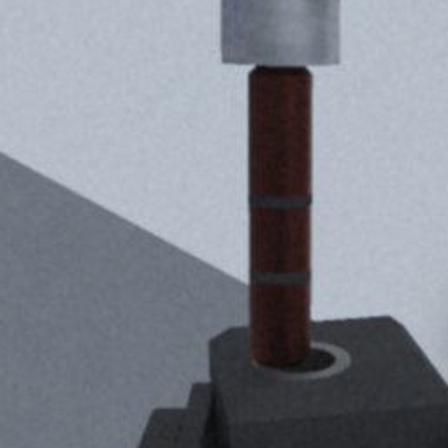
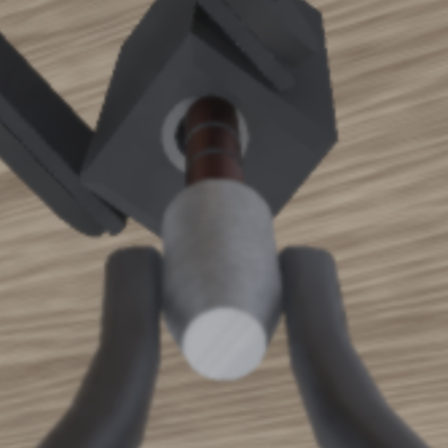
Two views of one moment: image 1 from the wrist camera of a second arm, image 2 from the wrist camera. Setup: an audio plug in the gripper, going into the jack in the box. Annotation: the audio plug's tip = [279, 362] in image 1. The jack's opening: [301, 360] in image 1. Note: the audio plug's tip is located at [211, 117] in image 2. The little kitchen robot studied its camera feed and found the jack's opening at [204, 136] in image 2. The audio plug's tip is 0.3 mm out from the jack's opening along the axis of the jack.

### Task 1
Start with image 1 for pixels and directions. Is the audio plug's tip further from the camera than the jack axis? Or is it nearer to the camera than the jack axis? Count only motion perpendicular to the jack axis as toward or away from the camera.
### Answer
Nearer

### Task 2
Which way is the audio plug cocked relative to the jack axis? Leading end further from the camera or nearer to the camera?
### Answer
Nearer

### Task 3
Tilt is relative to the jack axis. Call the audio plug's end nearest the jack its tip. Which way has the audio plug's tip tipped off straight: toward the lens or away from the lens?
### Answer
Toward the lens, by 6°.

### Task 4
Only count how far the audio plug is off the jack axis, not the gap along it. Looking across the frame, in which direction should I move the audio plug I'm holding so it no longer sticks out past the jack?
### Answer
To the right.

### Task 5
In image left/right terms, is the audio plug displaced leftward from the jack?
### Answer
Yes

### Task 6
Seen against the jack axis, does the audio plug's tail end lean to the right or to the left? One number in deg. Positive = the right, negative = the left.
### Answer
1
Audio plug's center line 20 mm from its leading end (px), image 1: [280, 167]
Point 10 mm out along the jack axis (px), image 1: [300, 268]
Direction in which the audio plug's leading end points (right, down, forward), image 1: [-0.01, 0.97, 0.23]
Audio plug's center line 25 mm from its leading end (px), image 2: [216, 209]
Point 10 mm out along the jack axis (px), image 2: [201, 163]
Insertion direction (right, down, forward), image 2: [0.05, -0.39, 0.92]
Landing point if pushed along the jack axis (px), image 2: [211, 116]
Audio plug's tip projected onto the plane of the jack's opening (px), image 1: [280, 365]

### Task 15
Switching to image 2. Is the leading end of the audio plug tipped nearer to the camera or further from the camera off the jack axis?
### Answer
Nearer

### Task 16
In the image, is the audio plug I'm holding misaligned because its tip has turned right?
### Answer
No

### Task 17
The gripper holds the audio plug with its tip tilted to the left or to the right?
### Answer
The tip is tilted to the left.
